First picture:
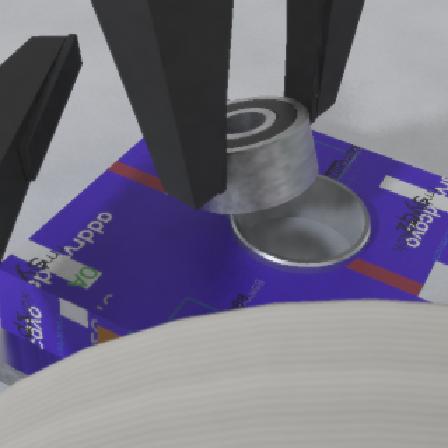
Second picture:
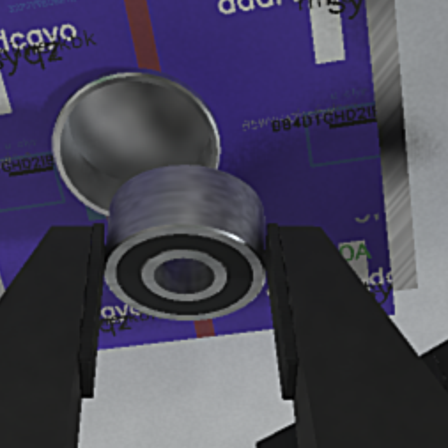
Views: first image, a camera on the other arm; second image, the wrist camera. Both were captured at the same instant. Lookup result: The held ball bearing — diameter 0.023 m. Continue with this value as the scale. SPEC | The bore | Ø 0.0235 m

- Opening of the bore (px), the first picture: x=301, y=214
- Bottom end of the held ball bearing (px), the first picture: x=253, y=179
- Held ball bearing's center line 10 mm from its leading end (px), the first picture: x=242, y=127
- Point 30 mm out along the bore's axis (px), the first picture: x=319, y=76
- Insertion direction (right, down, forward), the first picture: [-0.10, 0.86, 0.50]
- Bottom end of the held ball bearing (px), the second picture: x=186, y=216
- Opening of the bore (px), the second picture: x=135, y=151
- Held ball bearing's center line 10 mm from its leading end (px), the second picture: x=184, y=271
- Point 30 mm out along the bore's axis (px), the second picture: x=120, y=259
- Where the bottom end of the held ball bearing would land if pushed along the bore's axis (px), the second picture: x=188, y=184
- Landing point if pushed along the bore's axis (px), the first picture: x=249, y=222
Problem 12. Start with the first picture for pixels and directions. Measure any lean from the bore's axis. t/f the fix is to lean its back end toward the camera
true
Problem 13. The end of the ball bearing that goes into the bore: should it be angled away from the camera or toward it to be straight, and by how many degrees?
Away from the camera, 11°
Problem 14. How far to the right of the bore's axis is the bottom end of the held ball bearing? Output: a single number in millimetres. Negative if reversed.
-9.1
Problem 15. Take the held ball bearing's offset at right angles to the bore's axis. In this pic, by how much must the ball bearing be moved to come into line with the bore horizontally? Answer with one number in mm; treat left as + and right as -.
-9.1 mm
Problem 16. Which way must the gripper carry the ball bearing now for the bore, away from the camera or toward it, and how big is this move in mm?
Away from the camera, 3.7 mm.
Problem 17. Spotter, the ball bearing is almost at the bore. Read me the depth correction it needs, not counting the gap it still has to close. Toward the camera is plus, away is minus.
-3.7 mm
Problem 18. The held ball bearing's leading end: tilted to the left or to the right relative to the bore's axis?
Right
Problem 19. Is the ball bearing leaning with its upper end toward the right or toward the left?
Its upper end is leaning toward the left.
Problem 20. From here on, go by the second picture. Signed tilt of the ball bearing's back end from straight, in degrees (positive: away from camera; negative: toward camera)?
+19°
